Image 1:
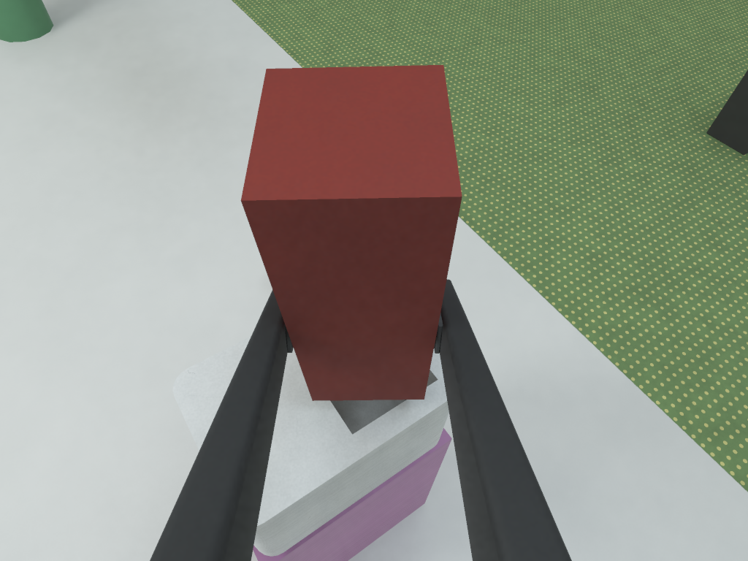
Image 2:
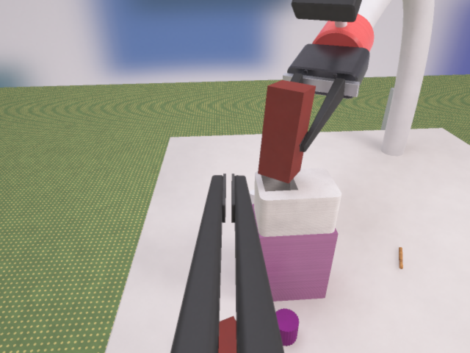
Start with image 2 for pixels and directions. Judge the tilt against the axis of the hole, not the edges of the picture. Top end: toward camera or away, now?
away
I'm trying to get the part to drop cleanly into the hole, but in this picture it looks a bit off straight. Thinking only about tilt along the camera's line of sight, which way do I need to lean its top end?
Toward the camera
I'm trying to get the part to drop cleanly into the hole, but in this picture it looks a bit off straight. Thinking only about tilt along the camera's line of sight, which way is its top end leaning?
Away from the camera
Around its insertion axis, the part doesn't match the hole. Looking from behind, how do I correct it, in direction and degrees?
Counter-clockwise by 34°
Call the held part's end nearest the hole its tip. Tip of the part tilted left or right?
Left
